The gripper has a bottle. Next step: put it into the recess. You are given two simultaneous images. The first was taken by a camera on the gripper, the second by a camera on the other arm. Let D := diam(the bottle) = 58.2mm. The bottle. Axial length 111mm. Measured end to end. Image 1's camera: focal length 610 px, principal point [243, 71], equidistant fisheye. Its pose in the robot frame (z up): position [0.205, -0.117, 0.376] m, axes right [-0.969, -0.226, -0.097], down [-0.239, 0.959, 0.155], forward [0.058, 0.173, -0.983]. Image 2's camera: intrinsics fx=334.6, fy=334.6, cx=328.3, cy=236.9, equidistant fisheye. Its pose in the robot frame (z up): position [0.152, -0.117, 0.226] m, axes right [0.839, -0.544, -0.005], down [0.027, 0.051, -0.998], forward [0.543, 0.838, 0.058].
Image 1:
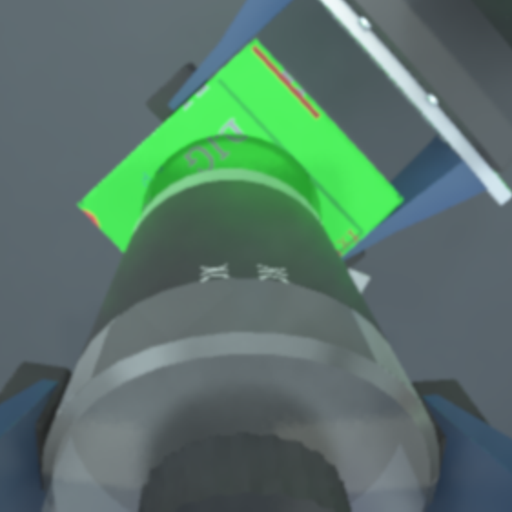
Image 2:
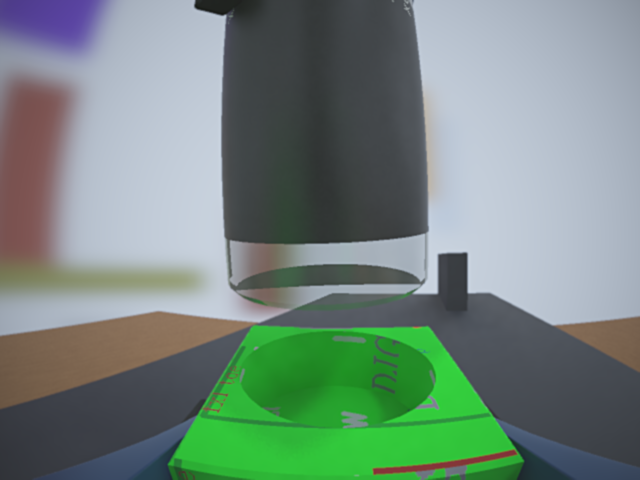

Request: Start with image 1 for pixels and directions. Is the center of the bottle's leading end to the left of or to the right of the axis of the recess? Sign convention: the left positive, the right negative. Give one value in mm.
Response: +0.4
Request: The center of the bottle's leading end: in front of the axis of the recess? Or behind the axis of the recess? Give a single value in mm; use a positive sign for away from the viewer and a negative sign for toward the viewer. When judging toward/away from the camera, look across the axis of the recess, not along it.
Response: +4.9
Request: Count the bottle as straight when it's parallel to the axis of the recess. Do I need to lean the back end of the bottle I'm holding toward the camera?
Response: Yes.
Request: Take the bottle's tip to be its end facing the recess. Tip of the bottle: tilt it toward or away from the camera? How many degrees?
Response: Away, 1.8°
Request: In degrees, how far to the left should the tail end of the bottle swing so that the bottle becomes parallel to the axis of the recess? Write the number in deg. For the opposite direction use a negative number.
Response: +1.4
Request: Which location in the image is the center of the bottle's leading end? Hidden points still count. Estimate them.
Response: [229, 264]
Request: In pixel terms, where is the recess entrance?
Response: [231, 223]
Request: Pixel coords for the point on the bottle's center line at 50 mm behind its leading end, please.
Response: [233, 348]
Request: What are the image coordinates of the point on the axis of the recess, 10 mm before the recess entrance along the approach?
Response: [231, 231]
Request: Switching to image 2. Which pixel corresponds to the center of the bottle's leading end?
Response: [328, 281]
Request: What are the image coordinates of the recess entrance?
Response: [337, 367]
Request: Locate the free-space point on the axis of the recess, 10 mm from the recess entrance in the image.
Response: [338, 338]
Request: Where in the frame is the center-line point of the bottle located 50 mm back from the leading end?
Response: [322, 111]
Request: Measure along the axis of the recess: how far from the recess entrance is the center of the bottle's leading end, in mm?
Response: 26.8 mm
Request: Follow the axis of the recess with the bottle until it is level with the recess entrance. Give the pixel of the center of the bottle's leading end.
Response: [327, 361]
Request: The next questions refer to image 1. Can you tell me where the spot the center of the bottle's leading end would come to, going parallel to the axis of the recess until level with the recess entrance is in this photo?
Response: [229, 237]
